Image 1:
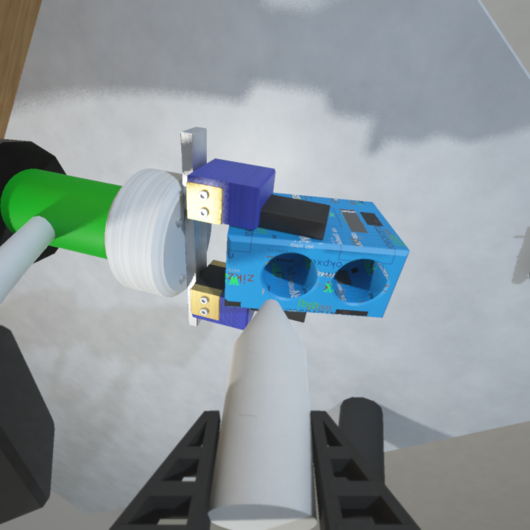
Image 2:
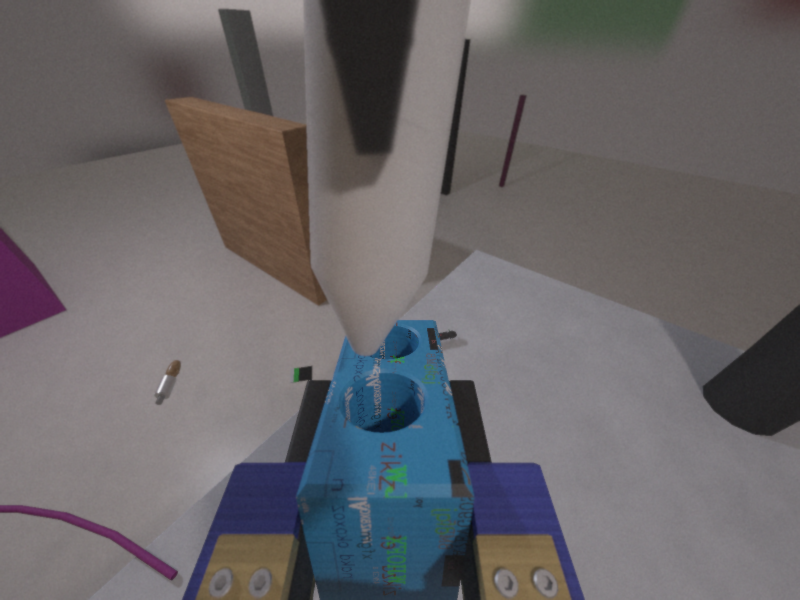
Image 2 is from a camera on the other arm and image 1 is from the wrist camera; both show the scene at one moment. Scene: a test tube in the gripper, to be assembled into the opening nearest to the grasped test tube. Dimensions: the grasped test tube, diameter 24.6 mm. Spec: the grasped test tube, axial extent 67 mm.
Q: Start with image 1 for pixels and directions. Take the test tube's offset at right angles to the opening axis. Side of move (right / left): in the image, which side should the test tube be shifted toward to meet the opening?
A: Right
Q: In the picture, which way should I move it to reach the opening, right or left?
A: right
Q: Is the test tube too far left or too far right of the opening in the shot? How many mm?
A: Left, 8.9 mm
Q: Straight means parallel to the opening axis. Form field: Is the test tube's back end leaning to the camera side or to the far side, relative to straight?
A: The back end leans 6° to the far side.
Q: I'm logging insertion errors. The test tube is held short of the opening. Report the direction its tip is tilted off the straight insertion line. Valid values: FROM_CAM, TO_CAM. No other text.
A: TO_CAM
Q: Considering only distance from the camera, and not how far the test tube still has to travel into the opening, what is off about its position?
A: It is too close to the camera
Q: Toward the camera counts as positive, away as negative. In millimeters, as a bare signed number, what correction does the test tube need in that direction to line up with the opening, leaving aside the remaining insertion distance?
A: -5.4
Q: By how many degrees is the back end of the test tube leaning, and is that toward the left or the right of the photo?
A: 3°, toward the left.
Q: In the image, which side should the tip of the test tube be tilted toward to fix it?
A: Left
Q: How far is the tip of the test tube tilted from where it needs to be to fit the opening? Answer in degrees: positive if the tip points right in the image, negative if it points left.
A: +3°
